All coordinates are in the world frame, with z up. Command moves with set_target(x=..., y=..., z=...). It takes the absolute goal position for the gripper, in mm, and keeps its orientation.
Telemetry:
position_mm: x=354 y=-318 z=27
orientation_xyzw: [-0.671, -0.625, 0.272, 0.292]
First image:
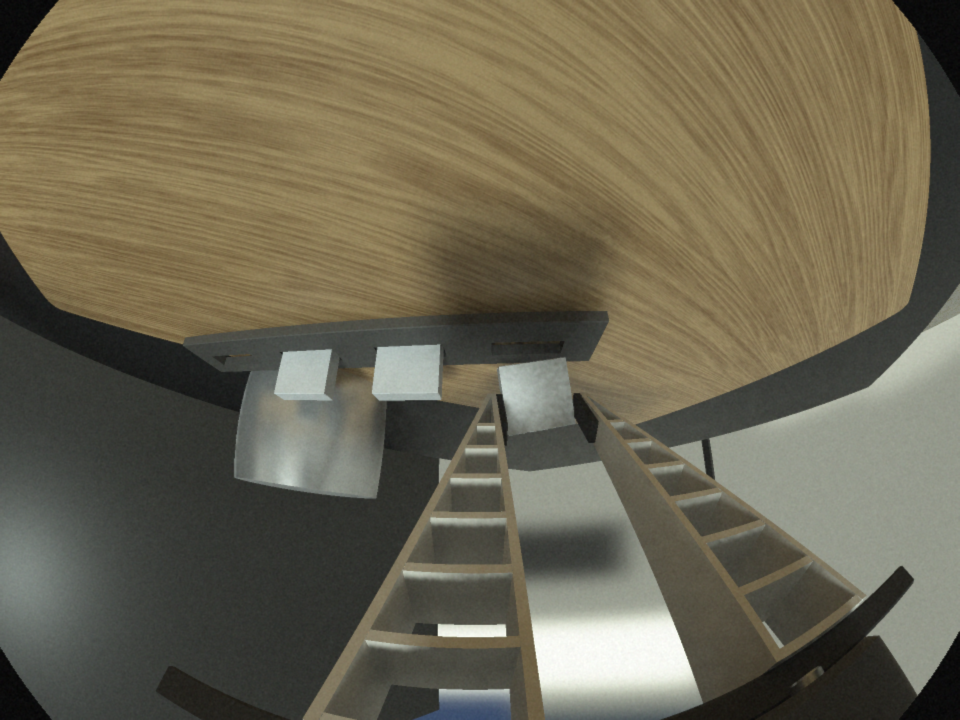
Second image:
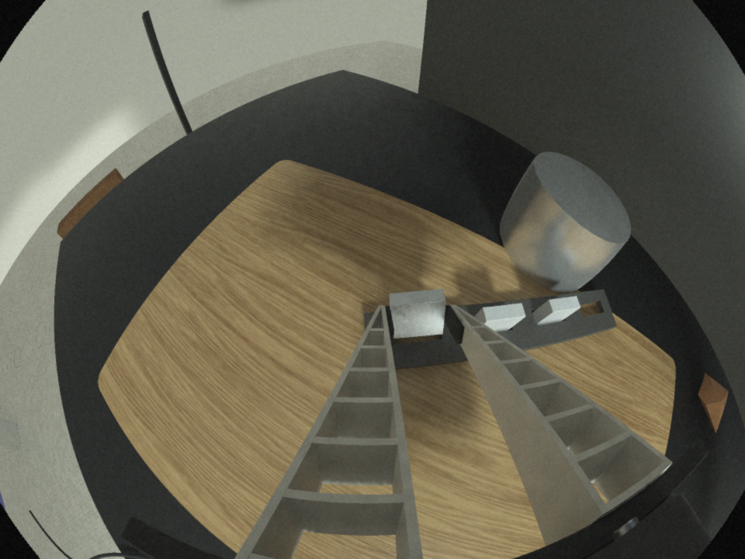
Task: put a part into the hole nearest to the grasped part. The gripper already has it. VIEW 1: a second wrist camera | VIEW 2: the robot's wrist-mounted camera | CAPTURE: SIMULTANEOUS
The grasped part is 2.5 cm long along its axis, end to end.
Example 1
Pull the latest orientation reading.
[-0.671, -0.625, 0.272, 0.292]
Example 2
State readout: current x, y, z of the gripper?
x=354 y=-318 z=27
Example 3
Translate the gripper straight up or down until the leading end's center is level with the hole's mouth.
set_target(x=354, y=-318, z=20)
